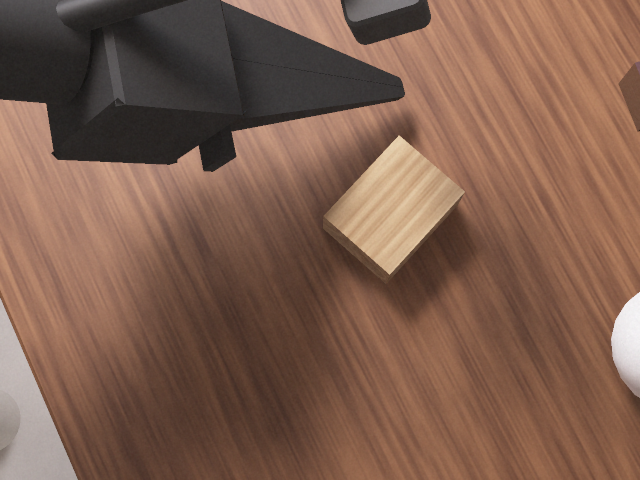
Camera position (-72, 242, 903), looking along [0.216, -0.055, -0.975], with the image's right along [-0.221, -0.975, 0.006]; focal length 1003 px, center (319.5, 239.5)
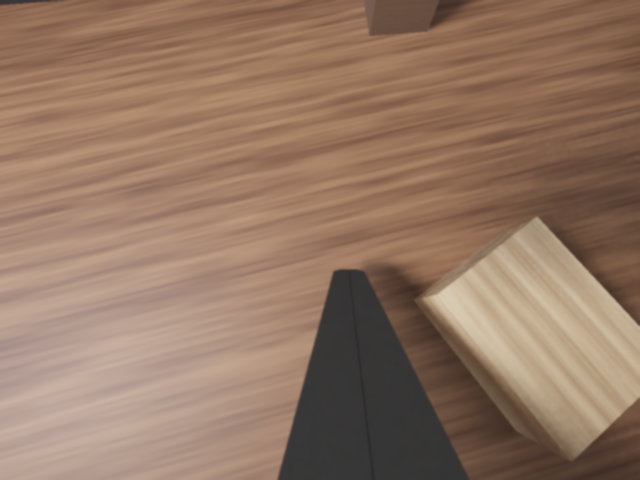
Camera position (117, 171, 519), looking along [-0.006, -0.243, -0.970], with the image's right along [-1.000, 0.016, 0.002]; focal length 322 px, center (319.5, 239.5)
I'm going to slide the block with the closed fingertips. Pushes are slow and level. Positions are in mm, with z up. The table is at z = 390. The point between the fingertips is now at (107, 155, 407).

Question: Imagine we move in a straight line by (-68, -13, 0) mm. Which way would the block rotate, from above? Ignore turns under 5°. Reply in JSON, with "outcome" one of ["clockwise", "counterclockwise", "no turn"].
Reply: {"outcome": "clockwise"}
